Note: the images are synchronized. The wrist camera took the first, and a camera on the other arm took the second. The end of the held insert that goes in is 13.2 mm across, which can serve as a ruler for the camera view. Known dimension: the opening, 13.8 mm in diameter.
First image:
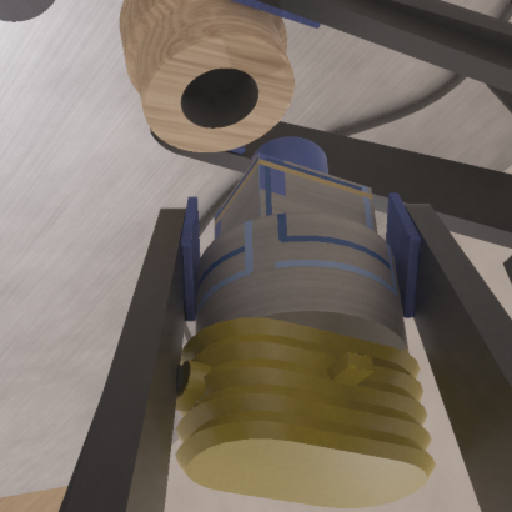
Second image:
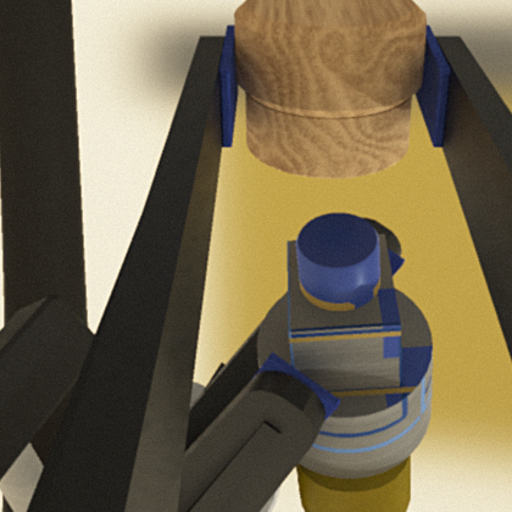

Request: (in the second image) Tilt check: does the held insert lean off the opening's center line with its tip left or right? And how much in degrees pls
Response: 4° left
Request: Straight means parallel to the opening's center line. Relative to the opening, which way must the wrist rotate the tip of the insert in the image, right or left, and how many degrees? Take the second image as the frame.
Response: Right, 4 degrees
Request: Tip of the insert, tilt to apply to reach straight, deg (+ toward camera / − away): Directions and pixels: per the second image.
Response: -10°
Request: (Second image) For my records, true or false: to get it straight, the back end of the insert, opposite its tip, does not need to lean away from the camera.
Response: True
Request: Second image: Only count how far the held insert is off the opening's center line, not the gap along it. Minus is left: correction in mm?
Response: -2 mm
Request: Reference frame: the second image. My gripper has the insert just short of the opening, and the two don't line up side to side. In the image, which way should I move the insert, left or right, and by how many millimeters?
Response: Left, 2 mm
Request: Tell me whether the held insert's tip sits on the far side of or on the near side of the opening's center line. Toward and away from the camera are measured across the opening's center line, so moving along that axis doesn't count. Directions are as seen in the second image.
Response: Near side
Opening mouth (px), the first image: x=220, y=99
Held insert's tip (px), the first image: x=288, y=162
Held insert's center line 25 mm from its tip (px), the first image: x=296, y=283
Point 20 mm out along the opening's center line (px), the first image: x=243, y=184
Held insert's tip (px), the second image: x=337, y=238
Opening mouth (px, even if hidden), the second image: x=327, y=141
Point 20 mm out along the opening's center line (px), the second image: x=324, y=244
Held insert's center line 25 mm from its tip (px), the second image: x=344, y=346
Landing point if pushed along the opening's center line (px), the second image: x=339, y=173
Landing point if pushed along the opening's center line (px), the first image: x=273, y=115
